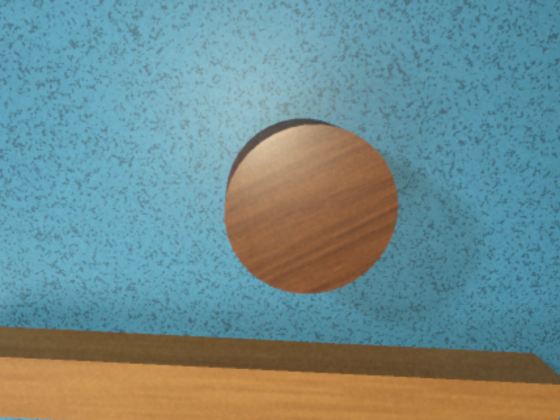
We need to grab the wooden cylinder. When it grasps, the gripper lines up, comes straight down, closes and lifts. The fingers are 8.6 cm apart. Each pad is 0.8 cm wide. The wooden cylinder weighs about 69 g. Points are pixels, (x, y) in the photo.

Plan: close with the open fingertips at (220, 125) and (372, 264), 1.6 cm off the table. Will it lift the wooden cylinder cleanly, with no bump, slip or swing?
Yes
